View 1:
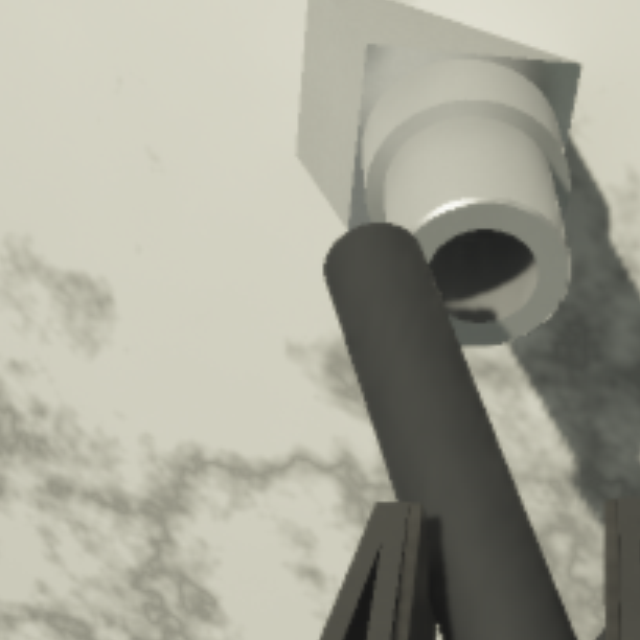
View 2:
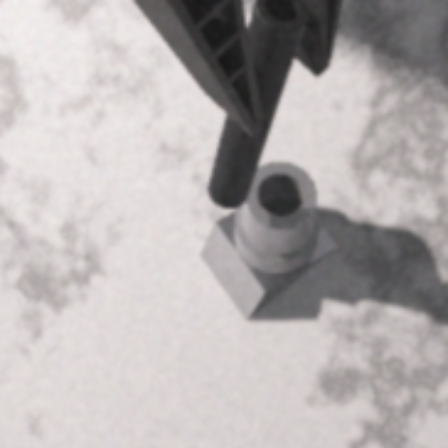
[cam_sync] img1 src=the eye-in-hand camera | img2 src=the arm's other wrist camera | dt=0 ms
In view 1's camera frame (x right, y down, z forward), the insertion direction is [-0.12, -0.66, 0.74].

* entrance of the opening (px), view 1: [482, 276]
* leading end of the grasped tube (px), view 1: [373, 264]
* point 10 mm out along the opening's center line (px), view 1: [491, 334]
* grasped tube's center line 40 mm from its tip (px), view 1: [476, 550]
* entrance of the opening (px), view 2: [280, 194]
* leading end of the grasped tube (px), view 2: [228, 191]
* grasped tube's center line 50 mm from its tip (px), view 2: [264, 65]
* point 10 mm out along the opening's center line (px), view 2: [282, 177]
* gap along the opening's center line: 7 mm
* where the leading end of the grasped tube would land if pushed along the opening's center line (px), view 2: [228, 202]
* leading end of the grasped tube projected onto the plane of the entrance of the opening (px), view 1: [370, 227]

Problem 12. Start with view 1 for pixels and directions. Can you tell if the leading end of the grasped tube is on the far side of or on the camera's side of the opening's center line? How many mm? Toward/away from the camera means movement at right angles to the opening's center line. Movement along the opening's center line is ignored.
camera's side, 7 mm

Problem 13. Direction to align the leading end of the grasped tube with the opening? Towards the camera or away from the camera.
away

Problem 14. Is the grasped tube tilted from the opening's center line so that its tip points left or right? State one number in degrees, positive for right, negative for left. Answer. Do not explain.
-9.2

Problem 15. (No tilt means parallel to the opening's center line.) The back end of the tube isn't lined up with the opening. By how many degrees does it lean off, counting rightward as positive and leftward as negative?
+9.2°

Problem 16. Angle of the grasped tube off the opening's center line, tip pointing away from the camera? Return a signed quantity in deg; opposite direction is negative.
-3.3

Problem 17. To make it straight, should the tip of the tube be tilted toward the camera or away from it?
The tip should be tilted 3.3° away from the camera.
